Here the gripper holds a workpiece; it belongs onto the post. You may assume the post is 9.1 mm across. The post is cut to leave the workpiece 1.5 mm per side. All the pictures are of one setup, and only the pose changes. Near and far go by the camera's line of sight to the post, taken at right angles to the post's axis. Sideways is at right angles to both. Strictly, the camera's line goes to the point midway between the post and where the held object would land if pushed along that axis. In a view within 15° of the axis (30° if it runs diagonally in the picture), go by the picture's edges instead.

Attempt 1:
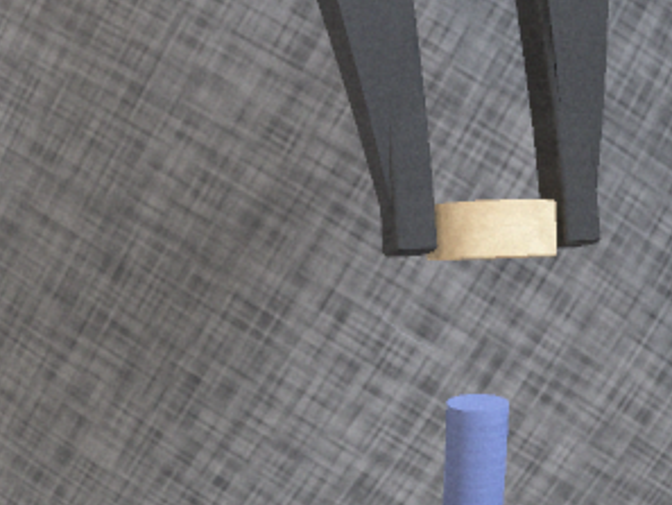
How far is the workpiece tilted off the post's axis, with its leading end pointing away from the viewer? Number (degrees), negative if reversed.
-5
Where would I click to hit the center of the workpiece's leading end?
[491, 258]
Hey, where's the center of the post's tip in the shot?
[477, 402]

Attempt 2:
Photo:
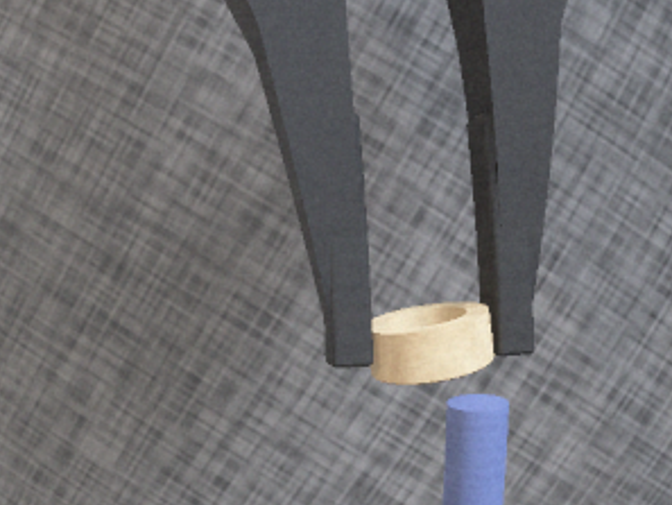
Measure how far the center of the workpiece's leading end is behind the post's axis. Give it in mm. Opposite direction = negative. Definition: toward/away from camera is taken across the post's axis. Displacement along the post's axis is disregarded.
5.3
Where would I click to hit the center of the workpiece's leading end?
[432, 365]
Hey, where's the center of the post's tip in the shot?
[477, 402]

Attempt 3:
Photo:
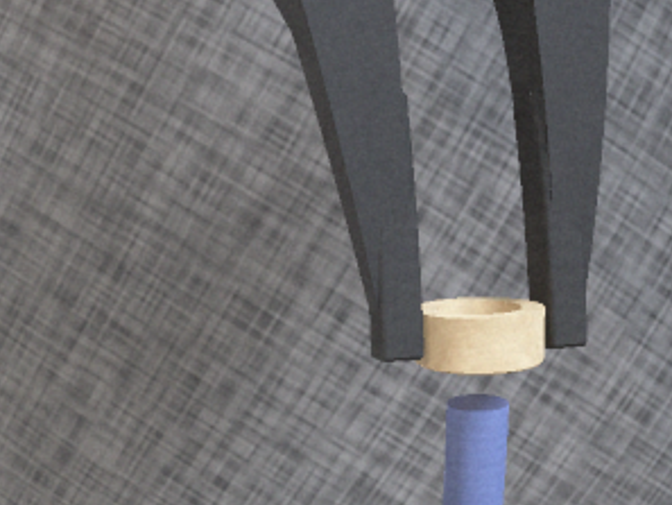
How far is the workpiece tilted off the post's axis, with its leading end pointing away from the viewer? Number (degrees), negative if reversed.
0
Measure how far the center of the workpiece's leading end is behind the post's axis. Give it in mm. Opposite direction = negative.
0.0
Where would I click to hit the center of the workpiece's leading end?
[478, 359]
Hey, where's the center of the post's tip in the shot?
[477, 402]

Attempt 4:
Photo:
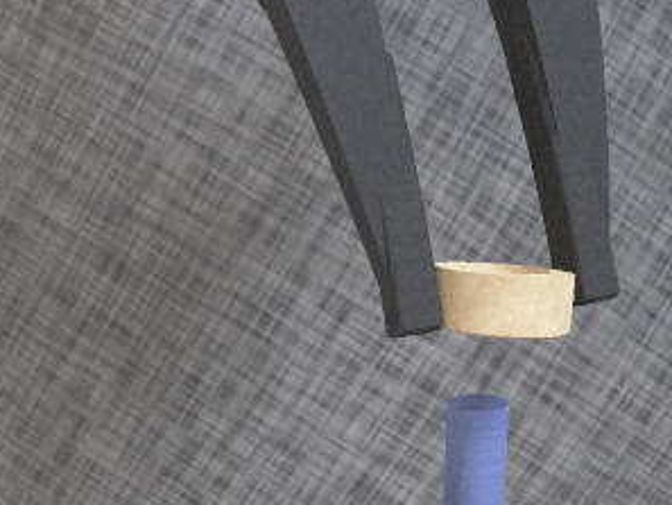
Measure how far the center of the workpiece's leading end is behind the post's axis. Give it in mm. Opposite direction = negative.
-8.3
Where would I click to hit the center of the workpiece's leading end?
[499, 326]
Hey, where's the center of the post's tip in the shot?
[477, 402]
